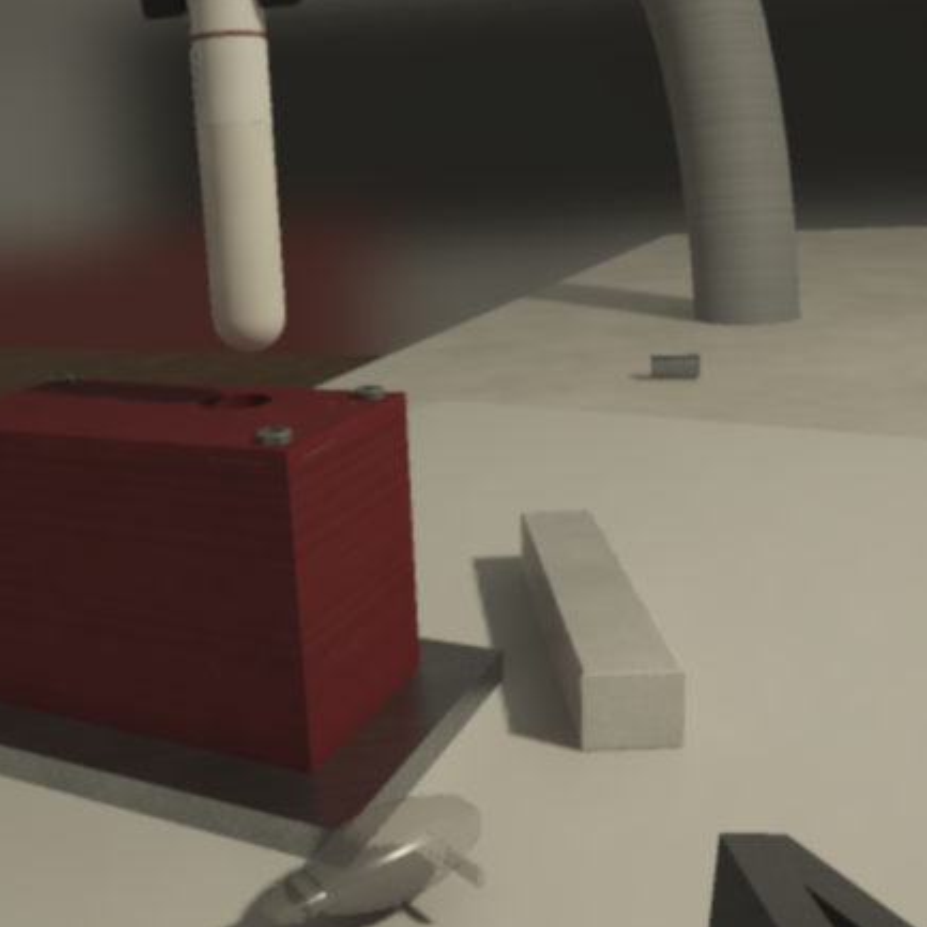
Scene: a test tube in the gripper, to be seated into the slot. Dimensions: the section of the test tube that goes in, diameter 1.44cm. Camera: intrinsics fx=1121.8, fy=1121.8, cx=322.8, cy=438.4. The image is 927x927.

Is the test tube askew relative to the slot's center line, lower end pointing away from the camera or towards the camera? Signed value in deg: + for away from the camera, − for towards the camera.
-2.0

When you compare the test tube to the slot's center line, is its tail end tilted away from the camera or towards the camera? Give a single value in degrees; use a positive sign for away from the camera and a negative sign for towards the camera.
2.0

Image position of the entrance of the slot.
(234, 401)

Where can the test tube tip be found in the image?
(251, 350)

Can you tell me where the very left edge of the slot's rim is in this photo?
(197, 404)

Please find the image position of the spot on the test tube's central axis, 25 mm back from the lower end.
(241, 224)

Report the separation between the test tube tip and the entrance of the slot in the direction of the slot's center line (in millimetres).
10

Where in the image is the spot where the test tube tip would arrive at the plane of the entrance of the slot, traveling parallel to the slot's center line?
(255, 400)
